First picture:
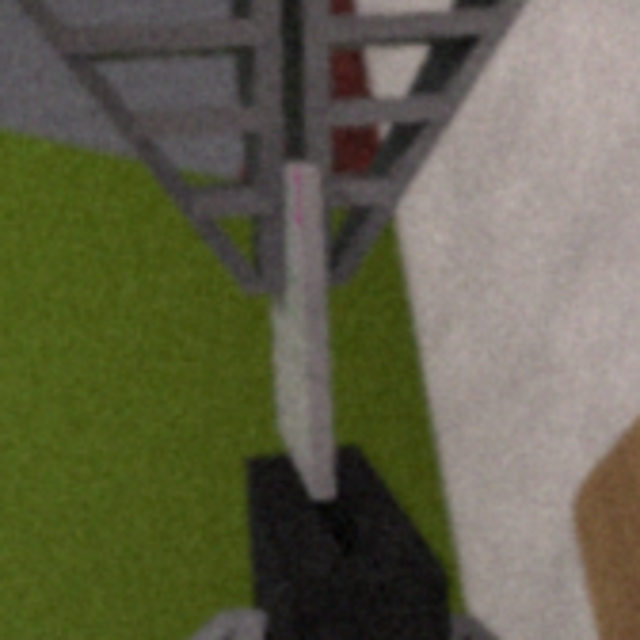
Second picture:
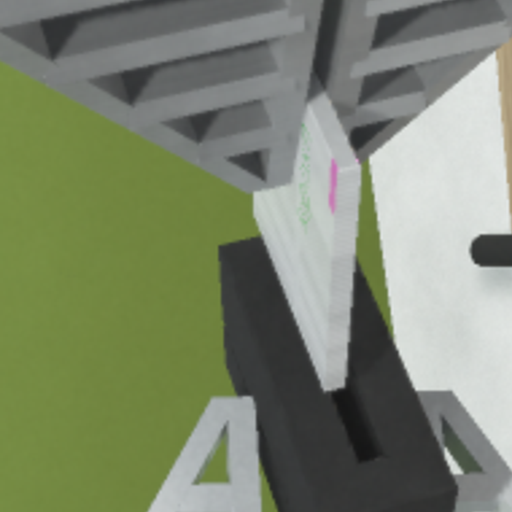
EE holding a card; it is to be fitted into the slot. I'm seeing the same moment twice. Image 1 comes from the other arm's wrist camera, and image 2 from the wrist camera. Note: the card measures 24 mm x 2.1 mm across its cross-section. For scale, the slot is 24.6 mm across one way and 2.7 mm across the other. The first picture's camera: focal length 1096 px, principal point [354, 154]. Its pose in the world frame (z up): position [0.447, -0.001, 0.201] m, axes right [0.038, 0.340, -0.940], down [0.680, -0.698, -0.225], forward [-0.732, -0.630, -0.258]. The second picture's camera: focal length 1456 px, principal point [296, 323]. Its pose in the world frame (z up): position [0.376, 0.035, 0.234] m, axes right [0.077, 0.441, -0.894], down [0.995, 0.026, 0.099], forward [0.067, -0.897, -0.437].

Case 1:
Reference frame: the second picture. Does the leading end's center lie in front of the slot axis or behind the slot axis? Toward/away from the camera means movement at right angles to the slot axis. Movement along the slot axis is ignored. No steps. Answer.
behind

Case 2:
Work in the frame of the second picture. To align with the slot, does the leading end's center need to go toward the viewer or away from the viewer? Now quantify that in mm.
toward, 5.8 mm

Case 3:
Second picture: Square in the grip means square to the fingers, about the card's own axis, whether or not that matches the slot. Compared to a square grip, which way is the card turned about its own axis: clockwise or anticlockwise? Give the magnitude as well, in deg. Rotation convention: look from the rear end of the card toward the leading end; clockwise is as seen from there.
0.0°

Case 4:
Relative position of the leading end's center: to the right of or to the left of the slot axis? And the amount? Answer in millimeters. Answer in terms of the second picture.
left, 3.7 mm

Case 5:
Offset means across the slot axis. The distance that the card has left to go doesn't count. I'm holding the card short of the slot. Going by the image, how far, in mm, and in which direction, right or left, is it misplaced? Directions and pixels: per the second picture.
3.7 mm, left
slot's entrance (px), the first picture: [331, 503]
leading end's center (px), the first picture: [304, 460]
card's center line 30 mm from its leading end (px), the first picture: [290, 178]
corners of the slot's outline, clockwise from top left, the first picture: [298, 466], [322, 463], [371, 550], [342, 554]
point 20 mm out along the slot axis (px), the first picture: [319, 306]
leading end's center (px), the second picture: [296, 296]
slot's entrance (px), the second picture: [331, 357]
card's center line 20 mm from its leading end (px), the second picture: [300, 163]
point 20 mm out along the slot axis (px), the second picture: [336, 230]
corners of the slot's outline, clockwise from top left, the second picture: [282, 269], [306, 263], [385, 453], [359, 461]
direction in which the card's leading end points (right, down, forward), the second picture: [-0.02, 0.59, 0.81]
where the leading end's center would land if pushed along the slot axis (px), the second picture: [296, 310]
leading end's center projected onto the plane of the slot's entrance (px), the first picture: [305, 483]
